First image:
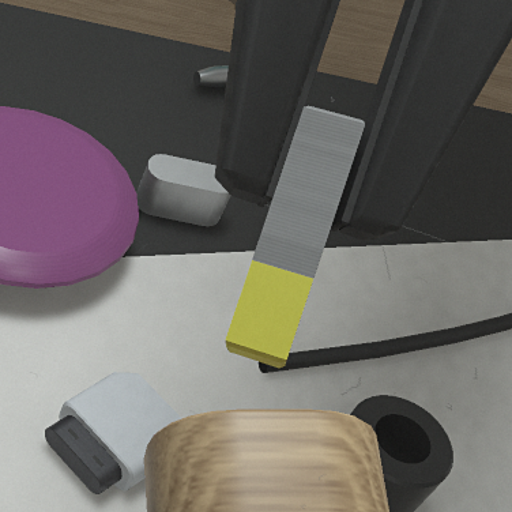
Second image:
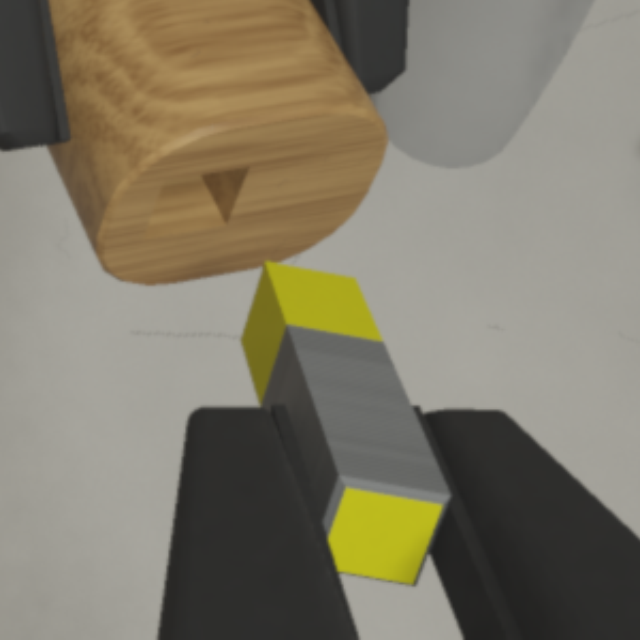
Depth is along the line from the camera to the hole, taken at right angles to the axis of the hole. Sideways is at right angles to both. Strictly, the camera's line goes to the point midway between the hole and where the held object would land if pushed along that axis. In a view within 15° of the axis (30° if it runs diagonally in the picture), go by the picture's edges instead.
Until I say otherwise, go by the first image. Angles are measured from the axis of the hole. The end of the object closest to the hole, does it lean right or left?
It leans left.
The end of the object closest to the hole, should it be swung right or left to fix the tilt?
It should be swung right.
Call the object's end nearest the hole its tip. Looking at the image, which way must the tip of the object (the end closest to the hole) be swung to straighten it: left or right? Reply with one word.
right
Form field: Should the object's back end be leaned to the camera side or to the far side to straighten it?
The back end should be leaned 21° to the far side.
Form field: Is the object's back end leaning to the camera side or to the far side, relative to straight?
The back end leans 21° to the camera side.
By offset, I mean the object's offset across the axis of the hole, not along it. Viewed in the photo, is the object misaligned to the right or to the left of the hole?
Left
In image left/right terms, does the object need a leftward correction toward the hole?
No
